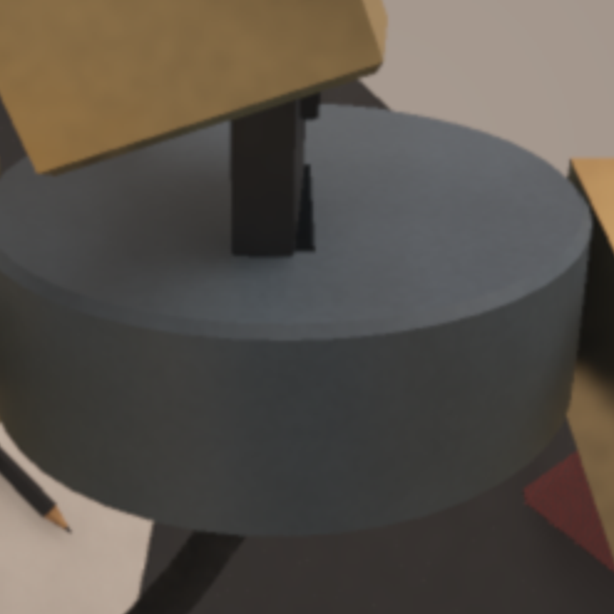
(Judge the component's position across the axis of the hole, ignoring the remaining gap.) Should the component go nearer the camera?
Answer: No
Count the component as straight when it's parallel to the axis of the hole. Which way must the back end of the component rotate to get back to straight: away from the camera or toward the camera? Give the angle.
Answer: Away from the camera, 2.1°
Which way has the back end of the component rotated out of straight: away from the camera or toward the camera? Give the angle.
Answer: Toward the camera, 2.1°
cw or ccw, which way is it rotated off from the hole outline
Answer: cw
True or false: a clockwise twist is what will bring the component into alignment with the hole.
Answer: False
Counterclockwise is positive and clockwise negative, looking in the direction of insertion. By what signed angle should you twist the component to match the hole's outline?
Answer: +3.1°
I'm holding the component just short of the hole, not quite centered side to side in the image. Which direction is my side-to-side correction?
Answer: Rightward.
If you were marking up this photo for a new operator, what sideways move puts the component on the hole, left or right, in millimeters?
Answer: Right, 0.9 mm
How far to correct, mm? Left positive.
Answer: -0.9 mm
